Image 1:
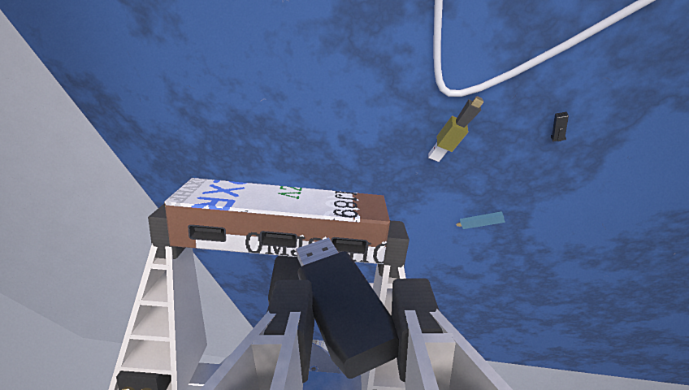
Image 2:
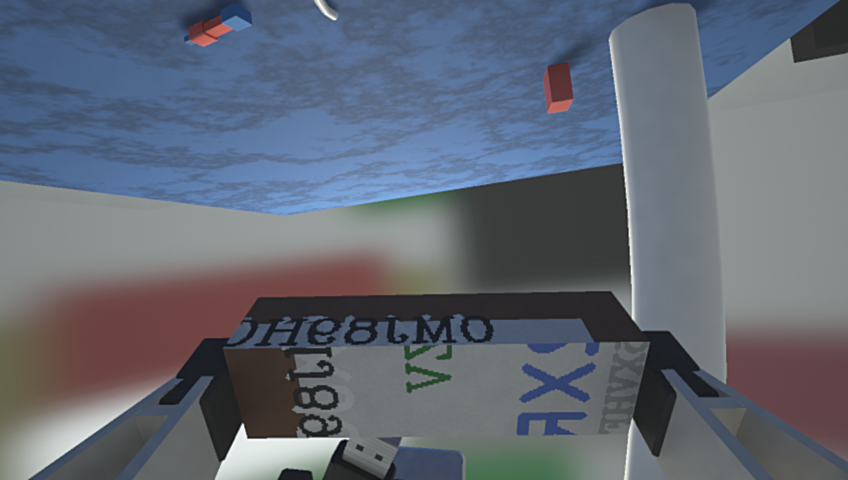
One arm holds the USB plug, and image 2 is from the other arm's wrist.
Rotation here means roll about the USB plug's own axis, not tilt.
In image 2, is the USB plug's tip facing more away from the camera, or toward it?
Toward

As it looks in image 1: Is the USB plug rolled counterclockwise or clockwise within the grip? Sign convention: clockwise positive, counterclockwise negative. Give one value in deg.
-7

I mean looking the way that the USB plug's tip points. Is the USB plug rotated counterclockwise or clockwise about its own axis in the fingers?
Counterclockwise
